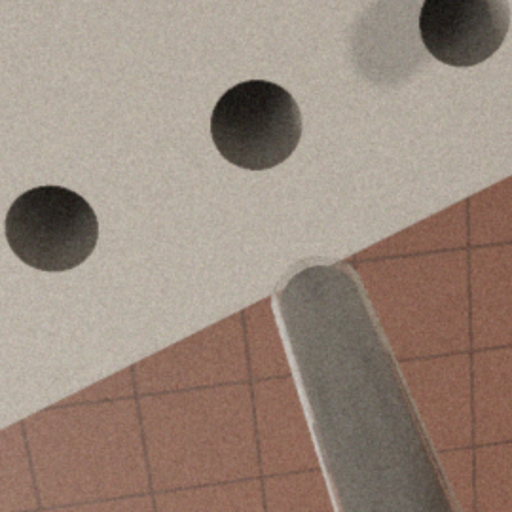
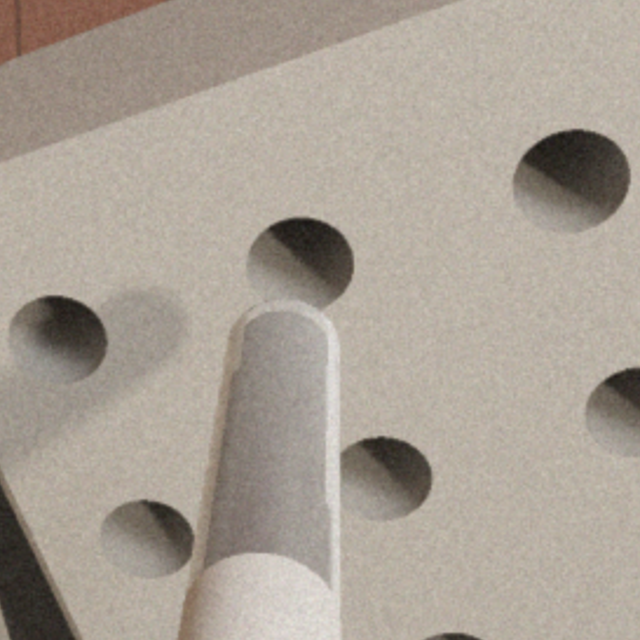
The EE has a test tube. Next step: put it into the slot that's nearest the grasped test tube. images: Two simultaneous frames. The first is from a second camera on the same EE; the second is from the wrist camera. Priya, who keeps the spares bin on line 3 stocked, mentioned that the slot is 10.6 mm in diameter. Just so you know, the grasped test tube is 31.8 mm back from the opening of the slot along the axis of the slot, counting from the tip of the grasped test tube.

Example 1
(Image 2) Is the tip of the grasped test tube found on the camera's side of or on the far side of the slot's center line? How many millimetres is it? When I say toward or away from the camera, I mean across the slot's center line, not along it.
camera's side, 7.6 mm
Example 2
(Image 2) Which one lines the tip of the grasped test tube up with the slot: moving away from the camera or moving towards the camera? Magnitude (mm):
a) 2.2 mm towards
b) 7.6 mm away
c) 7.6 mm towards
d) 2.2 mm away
b
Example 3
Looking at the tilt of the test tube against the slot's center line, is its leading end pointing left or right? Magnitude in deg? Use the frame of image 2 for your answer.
right, 1 degree
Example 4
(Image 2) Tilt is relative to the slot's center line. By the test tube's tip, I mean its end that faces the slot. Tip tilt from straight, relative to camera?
5° away from the camera.
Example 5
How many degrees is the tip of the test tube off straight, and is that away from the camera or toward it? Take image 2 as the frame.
5°, away from the camera
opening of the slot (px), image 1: (256, 125)
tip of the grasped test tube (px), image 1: (316, 293)
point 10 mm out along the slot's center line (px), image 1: (266, 152)
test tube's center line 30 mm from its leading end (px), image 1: (384, 475)
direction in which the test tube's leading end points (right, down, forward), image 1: [-0.21, -0.55, 0.81]
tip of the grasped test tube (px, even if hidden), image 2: (283, 346)
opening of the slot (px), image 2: (300, 265)
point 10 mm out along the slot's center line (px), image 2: (300, 310)
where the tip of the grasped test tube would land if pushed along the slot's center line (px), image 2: (286, 195)
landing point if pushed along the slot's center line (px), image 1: (277, 187)
